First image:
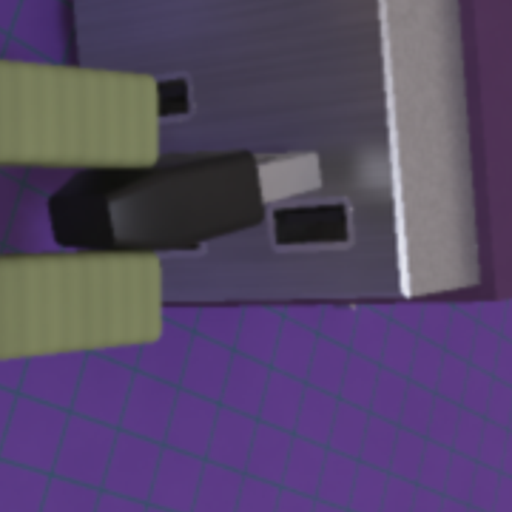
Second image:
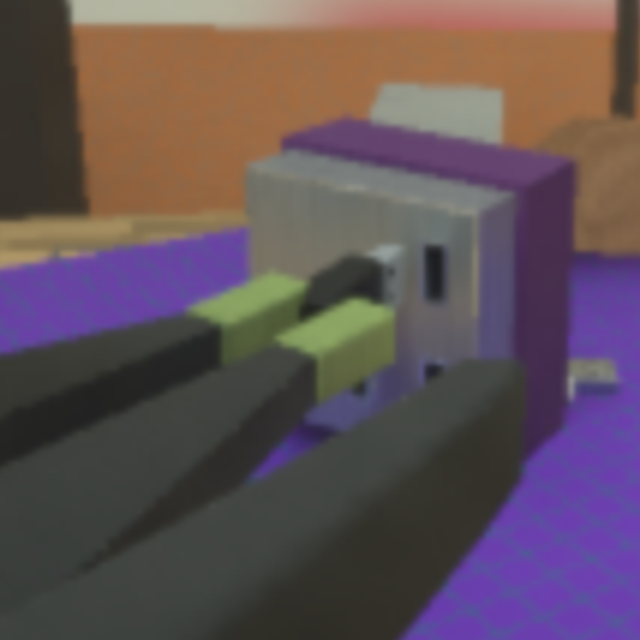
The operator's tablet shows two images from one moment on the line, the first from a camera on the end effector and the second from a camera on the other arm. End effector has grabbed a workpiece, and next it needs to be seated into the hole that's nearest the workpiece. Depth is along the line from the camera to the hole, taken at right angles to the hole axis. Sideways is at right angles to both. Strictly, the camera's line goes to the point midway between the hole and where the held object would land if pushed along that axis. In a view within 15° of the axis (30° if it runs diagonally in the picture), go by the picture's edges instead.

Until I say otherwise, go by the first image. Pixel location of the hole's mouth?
(310, 224)
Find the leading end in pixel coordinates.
(283, 170)
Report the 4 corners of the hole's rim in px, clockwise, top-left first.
(272, 208), (345, 203), (348, 241), (276, 245)
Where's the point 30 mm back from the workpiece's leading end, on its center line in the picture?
(93, 218)
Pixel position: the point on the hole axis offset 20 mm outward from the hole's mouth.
(191, 236)
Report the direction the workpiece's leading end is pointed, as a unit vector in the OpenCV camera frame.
[0.51, -0.22, 0.83]
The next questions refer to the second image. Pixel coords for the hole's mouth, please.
(434, 273)
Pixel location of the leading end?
(393, 273)
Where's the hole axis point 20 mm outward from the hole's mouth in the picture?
(376, 305)
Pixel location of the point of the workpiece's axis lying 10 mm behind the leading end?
(370, 289)
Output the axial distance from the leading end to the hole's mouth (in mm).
3.9 mm
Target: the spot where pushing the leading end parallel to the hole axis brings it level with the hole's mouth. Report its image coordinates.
(404, 267)
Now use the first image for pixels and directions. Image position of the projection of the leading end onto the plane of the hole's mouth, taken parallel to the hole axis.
(304, 169)
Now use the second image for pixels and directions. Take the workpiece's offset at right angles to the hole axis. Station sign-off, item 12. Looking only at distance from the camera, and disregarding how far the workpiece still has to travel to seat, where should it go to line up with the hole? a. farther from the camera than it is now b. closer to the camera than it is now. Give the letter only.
b
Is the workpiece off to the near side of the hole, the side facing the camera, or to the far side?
far
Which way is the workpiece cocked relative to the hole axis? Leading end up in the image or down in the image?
up
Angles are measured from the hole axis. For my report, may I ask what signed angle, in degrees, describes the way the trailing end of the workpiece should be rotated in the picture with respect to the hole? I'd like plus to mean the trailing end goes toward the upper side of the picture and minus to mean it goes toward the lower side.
+3.9°
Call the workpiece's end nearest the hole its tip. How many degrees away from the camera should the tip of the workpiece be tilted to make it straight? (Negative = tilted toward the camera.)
-6.9°
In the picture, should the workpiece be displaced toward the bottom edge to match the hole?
Yes
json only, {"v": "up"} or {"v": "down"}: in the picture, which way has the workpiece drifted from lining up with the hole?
{"v": "up"}
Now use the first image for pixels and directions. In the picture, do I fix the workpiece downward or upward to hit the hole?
Fix it downward in the picture.
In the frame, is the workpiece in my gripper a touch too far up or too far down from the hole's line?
up
